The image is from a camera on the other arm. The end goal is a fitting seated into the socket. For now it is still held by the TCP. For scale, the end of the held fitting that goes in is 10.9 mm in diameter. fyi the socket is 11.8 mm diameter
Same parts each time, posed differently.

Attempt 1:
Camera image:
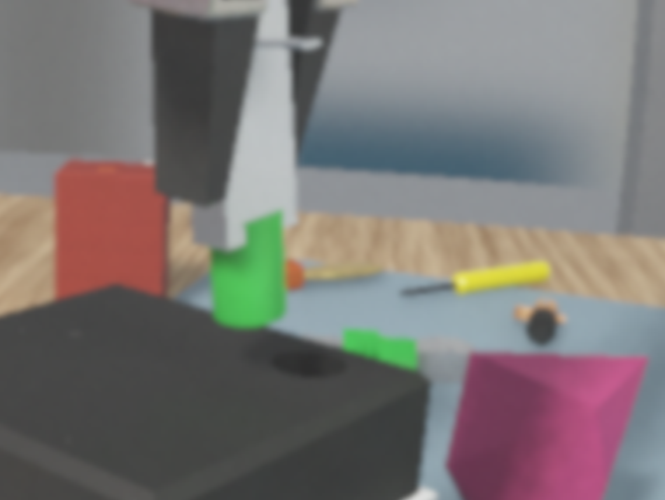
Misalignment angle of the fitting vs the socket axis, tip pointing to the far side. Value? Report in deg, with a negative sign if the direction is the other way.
2.4
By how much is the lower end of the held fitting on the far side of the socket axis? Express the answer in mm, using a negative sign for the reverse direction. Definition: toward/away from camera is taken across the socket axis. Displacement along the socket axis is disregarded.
-5
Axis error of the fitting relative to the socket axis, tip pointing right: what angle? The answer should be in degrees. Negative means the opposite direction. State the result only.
5.4
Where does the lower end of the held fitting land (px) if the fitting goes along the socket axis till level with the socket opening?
(247, 371)

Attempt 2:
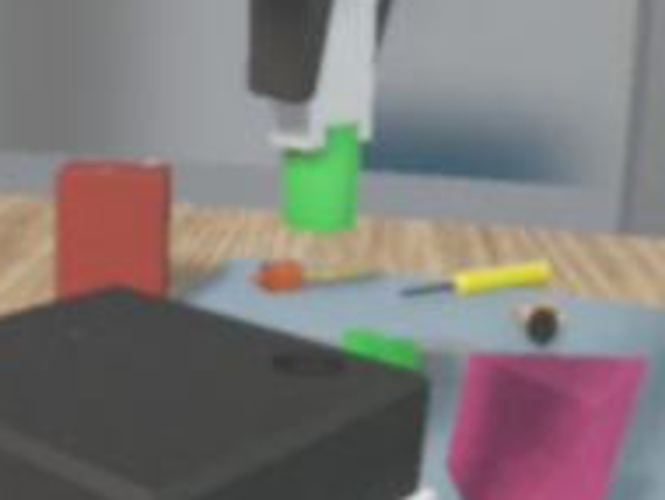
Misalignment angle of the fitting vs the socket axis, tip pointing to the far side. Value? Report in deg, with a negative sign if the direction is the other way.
-0.9
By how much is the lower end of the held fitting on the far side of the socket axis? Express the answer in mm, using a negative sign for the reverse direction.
0
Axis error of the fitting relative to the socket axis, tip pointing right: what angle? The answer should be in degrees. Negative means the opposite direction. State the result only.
0.8
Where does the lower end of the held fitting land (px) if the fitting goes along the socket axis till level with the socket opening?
(309, 364)

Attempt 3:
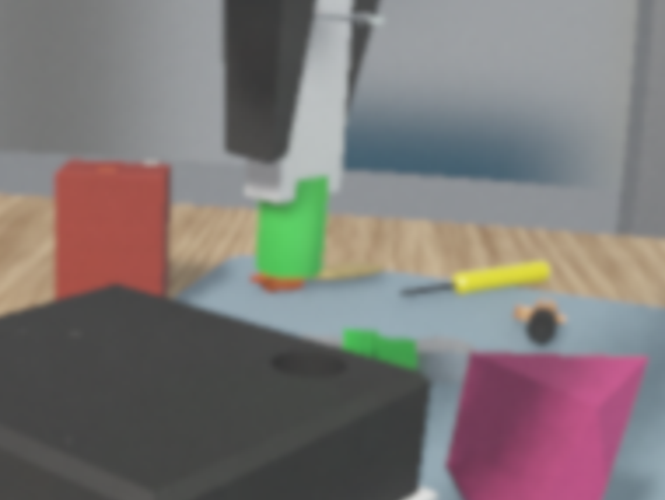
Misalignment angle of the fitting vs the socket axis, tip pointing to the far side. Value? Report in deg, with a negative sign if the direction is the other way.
-1.2
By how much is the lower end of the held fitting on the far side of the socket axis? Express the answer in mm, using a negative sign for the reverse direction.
9
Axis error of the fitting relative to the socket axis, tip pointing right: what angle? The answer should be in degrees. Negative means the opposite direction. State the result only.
-0.5
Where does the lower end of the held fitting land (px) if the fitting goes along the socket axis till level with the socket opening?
(284, 342)

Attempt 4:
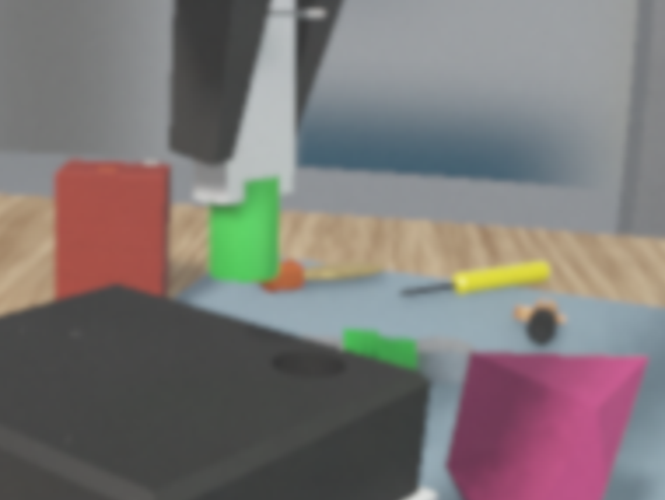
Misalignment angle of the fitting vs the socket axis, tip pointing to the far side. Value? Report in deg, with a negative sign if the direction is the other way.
-3.3
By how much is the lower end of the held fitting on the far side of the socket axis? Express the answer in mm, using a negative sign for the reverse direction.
6
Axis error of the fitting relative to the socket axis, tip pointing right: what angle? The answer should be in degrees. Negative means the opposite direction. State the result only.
2.3
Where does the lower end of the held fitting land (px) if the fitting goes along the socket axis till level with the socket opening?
(240, 348)

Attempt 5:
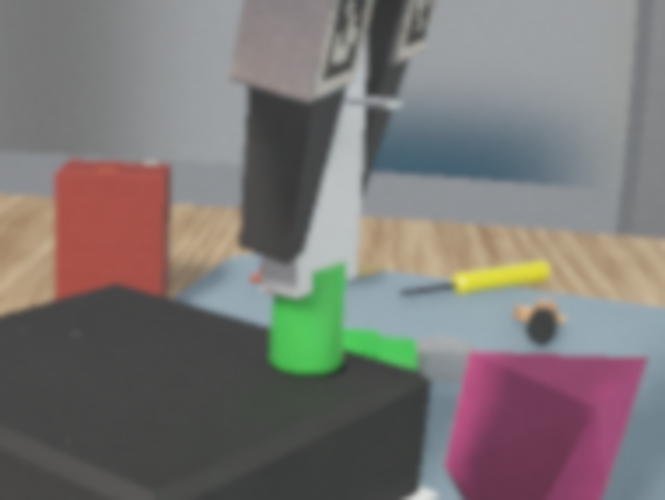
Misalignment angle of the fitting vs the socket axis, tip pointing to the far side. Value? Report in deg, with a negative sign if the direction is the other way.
-0.8
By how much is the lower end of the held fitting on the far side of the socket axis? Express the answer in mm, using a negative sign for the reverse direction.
-2
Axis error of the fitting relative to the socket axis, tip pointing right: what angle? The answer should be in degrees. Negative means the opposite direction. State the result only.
1.2
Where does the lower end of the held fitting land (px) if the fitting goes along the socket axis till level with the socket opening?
(305, 367)

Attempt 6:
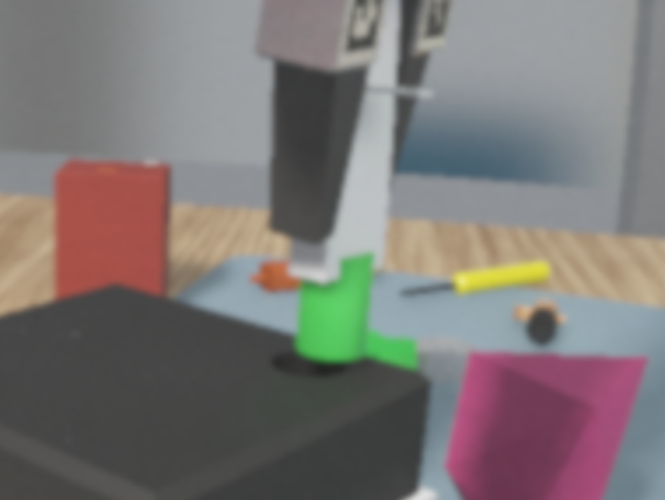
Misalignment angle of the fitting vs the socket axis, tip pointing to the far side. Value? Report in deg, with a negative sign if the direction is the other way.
-3.6
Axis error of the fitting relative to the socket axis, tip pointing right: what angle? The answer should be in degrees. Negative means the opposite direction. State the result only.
0.0
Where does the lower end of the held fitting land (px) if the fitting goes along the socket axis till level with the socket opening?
(330, 364)

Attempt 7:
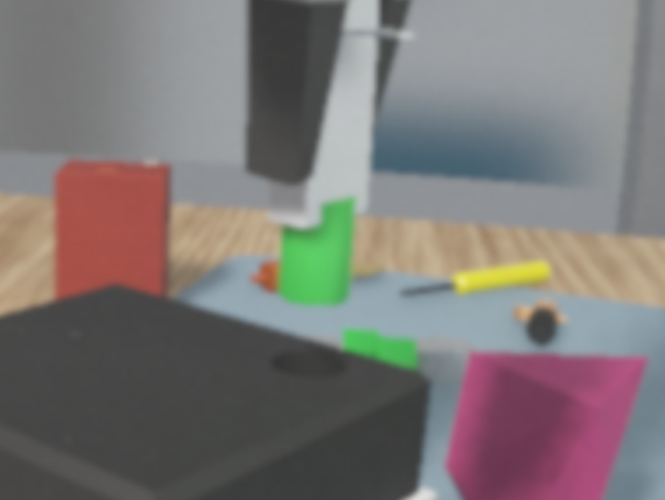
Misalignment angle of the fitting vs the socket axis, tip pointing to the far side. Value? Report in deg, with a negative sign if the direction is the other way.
0.0
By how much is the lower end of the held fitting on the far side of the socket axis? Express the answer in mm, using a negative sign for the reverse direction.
0
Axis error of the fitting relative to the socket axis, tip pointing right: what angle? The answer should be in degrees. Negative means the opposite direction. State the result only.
0.0
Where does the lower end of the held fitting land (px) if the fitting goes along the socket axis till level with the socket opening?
(308, 364)

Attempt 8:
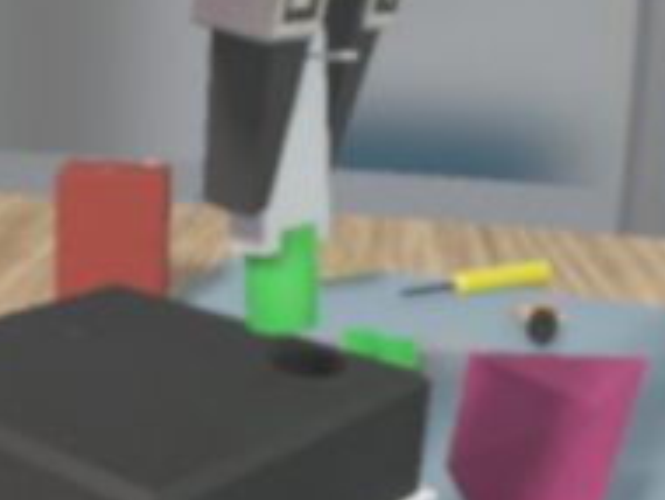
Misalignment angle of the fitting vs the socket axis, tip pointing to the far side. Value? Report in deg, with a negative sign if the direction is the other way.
-3.2
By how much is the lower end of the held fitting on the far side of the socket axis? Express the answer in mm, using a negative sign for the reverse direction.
-1
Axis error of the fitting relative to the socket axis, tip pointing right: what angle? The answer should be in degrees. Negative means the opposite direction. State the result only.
4.7
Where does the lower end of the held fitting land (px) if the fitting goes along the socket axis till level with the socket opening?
(280, 364)
